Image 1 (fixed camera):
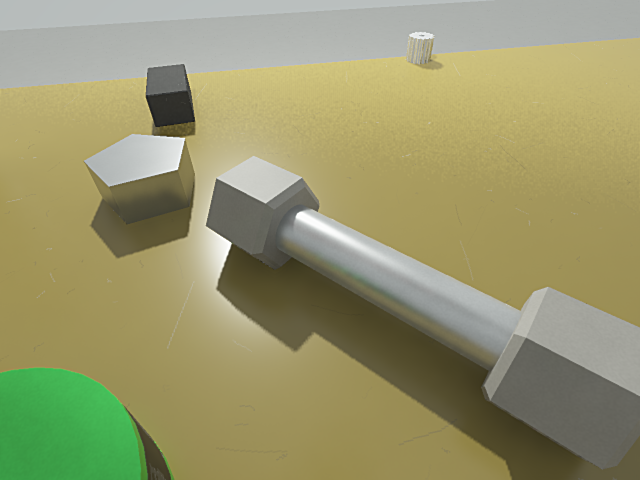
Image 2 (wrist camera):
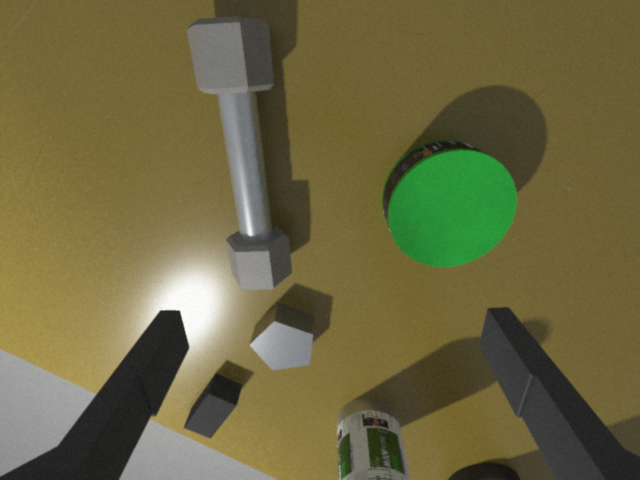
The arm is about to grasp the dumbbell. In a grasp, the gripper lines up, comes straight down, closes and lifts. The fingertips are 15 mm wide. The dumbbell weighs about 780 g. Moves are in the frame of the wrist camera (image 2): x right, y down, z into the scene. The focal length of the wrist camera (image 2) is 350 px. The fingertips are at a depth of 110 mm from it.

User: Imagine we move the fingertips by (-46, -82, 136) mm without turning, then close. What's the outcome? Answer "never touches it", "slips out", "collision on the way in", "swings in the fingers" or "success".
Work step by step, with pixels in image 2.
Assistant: Open fingertips: (193, 163) and (325, 160)
Their height above the table: 14 mm
Way in: clear.
The fingers overlap it by 18 mm from their tips.
Width at the pads: 24 mm
Once gripped, the pads press on it head-on.
Weight: about 780 g
Center of mass: (247, 169), 4 mm horizontally from the middle of where it's gripped
The pads can hold that.
Answer: success

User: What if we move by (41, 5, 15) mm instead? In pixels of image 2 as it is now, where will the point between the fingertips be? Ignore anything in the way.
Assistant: (445, 332)

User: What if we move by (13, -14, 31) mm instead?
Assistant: (361, 274)
